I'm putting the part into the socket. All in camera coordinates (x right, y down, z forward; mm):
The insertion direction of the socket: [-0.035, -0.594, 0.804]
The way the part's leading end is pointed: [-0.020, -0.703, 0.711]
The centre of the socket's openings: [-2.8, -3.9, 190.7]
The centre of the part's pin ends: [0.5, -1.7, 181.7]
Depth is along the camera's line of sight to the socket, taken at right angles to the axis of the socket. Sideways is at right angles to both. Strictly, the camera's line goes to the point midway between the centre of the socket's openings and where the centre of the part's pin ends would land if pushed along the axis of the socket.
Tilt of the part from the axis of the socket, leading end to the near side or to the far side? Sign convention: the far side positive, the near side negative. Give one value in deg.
-8
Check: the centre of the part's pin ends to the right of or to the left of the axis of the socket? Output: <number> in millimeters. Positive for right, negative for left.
3
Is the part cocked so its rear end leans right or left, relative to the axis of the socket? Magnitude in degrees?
Left, 1°
